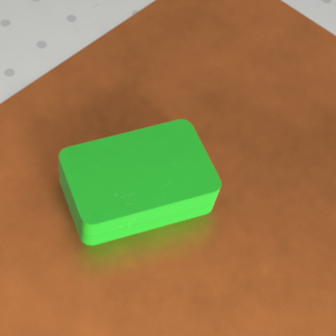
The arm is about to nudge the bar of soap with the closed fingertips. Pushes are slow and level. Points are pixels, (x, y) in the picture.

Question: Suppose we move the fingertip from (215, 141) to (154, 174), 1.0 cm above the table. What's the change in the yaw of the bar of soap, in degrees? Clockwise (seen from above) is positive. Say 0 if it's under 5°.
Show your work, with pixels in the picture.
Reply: In the picture, it goes mostly left.
The center of mass is at (137, 181).
The push's line passes through the center of mass.
Pushing left, through the center of mass, slides it with almost no turn.
Answer: 0
